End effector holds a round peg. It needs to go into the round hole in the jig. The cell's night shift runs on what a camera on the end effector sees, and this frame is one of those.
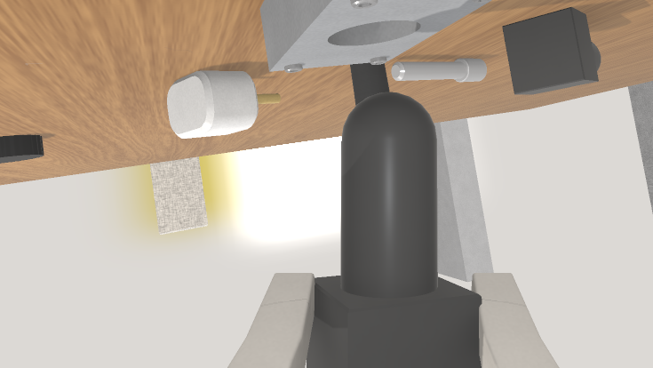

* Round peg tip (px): (389, 93)
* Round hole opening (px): (374, 33)
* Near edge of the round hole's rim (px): (372, 22)
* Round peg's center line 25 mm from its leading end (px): (389, 204)
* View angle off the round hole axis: 77.3 degrees
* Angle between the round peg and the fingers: 61.4 degrees
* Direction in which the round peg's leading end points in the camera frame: [0.00, -1.00, 0.07]
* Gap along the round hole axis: 14.2 mm
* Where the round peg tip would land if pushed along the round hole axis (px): (379, 31)
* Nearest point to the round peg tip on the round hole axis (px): (384, 94)

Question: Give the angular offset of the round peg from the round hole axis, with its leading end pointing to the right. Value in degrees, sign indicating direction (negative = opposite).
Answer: 9.3

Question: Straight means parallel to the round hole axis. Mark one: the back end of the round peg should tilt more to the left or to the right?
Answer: right

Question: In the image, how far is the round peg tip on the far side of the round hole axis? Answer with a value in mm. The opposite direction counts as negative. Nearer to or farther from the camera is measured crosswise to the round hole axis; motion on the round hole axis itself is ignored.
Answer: -1.3
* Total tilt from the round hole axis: 9.3 degrees
